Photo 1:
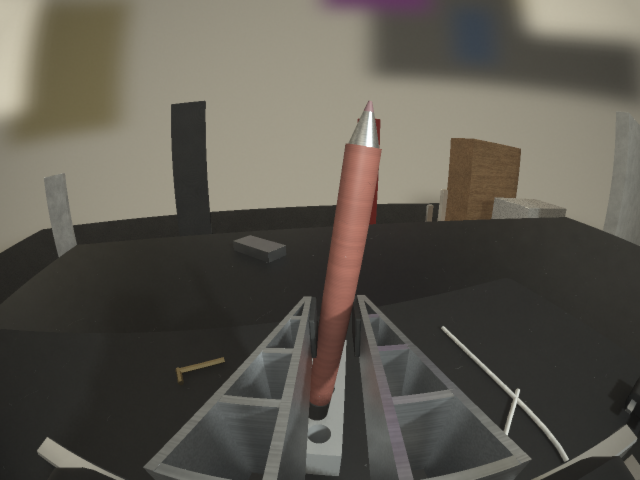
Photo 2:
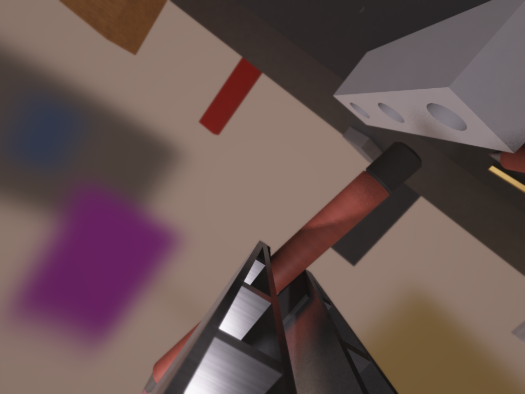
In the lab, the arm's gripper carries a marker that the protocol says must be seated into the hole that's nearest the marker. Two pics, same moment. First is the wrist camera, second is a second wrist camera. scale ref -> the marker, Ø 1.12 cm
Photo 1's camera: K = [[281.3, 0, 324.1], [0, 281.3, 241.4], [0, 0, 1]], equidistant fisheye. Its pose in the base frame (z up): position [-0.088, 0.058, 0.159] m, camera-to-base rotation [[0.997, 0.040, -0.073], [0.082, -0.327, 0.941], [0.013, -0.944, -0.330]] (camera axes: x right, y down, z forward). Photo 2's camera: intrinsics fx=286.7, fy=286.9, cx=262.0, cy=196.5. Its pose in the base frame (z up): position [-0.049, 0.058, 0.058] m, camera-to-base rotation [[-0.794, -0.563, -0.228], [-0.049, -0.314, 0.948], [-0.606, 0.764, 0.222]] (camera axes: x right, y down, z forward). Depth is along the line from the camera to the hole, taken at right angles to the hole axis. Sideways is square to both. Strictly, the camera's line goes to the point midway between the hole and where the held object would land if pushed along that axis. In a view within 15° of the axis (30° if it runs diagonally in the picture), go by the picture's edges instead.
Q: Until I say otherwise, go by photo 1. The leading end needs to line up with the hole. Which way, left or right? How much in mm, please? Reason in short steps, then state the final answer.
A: Leading end at [316, 412], hole at [318, 433]
Gap along the axis ≈ 12.1 mm
Pushed straight in, it lands at [316, 425]
Its miss has a component of 2.7 px left
Scale that way ≈ 1.94 px/mm
Offset = 2.7 / 1.94 = 1.4 mm
Answer: 1.4 mm right
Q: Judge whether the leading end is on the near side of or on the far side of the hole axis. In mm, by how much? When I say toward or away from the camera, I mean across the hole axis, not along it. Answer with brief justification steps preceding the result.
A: Photo 1: leading end at [316, 412], hole at [318, 433]
Photo 2: leading end at [409, 152], hole at [445, 117]
Let g be the gap along the axis, d the offset away from photo 1's camera, and s the offset to the right in photo 1
s ≈ -1.4 mm
In photo 1 it looks 11.0 mm out along the axis: 0.52 g + 0.85 d + 0.01 s = 11.0
In photo 2 it looks 13.2 mm out along the axis: 0.95 g + 0.28 d - 0.13 s = 13.2
Solving: g = 12.1 mm, d = 5.6 mm
Answer: 5.6 mm to the far side
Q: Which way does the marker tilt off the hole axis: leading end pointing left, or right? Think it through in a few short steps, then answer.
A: Leading end at [316, 412]
50 mm back along its center line: [330, 339]
If it were straight, that would be at [315, 337]
The difference has a component of 15.3 px right
At about 2.57 px/mm, that's 15.3 / 2.57 = 6.0 mm
Its tail end leans asin(6.0 / 50) = 7° that way, so its leading end points left
Answer: Left
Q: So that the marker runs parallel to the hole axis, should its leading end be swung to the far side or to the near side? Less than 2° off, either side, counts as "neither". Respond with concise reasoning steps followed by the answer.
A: If it were straight, the marker would be seen about 36° from end-on
It's seen about 36° from end-on
Its tail end leans 36 - 36 = 0°
Answer: neither
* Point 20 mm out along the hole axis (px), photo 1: [318, 412]
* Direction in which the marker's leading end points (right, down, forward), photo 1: [-0.13, 0.93, 0.33]
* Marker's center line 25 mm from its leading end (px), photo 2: [349, 207]
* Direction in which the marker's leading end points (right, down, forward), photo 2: [0.70, -0.69, -0.20]
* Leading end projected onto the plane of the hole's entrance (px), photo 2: [438, 120]
